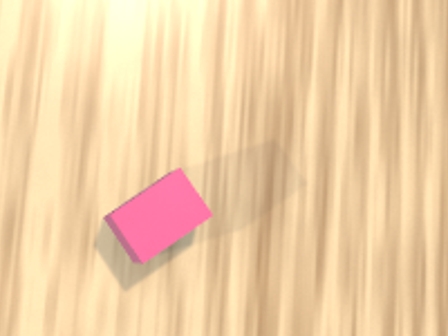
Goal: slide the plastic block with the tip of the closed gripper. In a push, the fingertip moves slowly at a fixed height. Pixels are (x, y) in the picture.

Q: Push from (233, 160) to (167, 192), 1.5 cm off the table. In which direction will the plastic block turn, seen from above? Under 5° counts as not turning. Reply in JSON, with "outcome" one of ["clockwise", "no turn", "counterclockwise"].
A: {"outcome": "counterclockwise"}
